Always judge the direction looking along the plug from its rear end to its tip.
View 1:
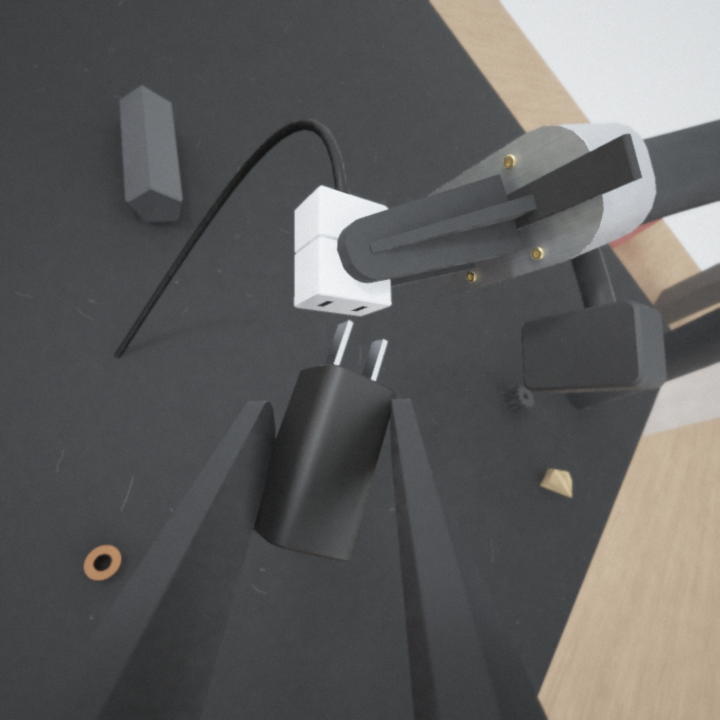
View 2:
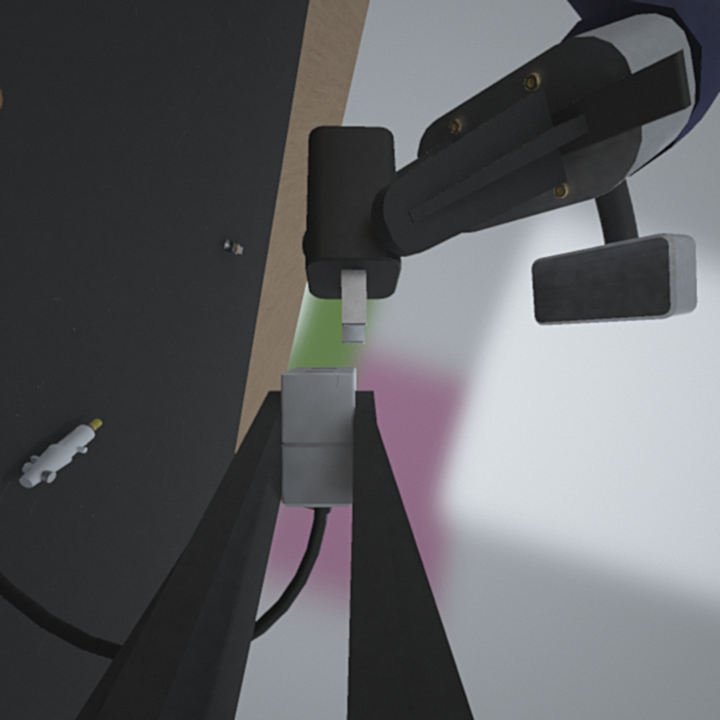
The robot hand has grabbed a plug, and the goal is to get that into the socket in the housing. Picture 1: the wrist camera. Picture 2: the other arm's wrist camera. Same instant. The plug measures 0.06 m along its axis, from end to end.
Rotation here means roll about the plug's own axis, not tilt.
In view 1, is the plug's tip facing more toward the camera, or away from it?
Away
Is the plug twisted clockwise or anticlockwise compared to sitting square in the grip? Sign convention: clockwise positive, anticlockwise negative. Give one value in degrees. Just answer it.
34
